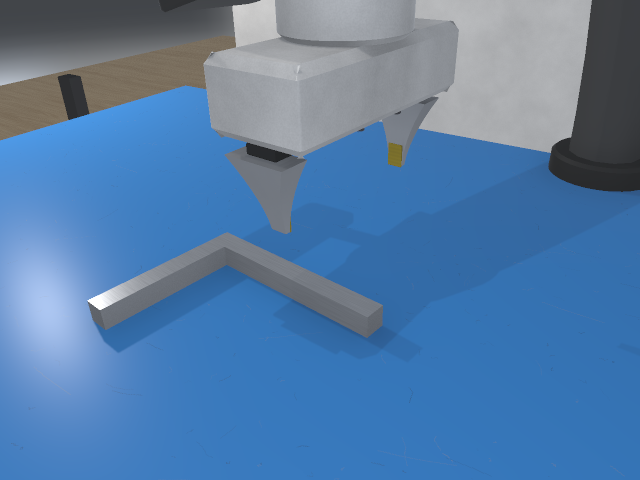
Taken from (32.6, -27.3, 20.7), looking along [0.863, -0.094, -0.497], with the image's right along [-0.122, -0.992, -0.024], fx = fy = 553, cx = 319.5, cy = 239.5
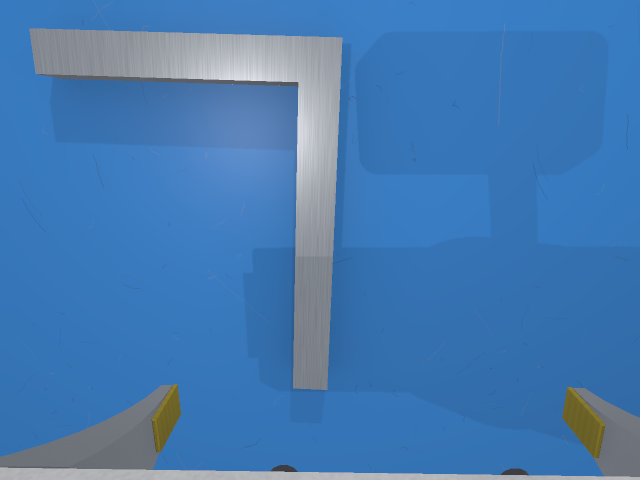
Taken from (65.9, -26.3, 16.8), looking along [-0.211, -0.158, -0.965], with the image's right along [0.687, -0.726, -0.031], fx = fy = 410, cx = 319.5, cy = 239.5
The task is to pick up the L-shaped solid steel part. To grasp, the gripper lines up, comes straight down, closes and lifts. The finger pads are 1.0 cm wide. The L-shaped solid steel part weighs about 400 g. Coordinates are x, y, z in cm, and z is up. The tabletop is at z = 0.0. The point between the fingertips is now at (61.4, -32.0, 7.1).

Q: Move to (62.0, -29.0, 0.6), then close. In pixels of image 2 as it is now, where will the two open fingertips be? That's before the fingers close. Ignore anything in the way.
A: (190, 246) and (444, 245)

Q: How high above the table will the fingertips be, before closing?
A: 0.6 cm

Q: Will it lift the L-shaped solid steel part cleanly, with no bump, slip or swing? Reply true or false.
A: true
